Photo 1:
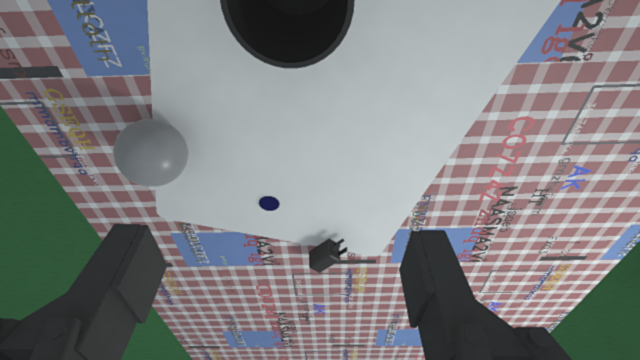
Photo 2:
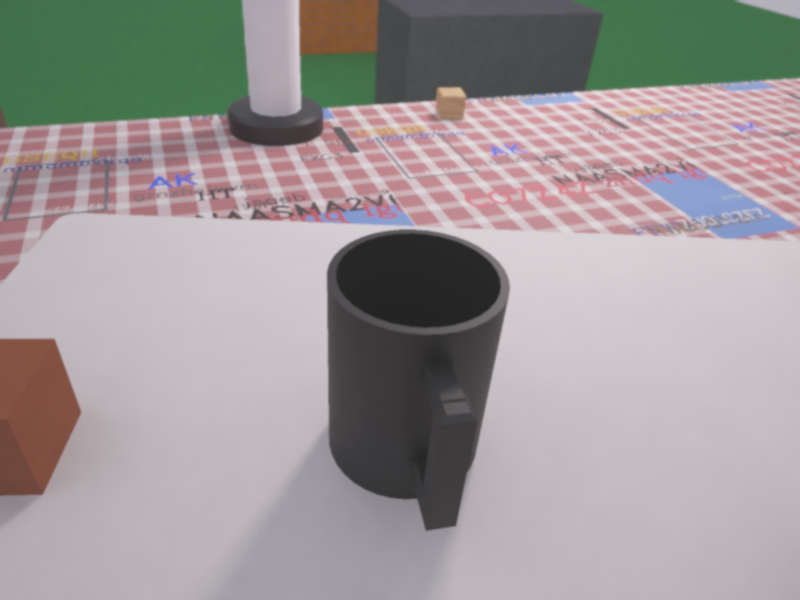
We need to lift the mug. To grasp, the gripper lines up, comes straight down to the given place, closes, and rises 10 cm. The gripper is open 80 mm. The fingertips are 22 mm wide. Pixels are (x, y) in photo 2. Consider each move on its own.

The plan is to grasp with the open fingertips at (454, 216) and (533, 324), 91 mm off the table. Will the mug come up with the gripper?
No.

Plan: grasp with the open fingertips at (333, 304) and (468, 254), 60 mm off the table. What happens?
A finger hits the mug on the way in.

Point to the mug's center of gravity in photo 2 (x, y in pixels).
(412, 384)

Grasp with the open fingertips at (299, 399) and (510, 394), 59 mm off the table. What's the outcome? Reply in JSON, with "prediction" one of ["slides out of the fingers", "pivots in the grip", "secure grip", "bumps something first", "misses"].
{"prediction": "secure grip"}

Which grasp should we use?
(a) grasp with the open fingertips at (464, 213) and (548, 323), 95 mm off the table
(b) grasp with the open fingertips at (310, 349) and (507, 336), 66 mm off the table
(b)

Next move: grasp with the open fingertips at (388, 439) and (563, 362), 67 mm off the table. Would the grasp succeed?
Yes.

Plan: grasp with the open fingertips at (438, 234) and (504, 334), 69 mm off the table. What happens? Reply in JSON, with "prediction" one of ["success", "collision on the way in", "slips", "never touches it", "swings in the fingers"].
{"prediction": "collision on the way in"}

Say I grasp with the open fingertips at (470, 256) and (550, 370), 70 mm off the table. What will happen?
It slips out as the fingers close.

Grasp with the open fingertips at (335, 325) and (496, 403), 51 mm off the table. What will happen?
It's held firmly, and lifts cleanly.

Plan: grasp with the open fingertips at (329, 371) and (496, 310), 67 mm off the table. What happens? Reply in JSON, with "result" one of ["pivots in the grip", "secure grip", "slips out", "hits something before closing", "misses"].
{"result": "secure grip"}

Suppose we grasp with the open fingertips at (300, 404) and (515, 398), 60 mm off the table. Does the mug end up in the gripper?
Yes
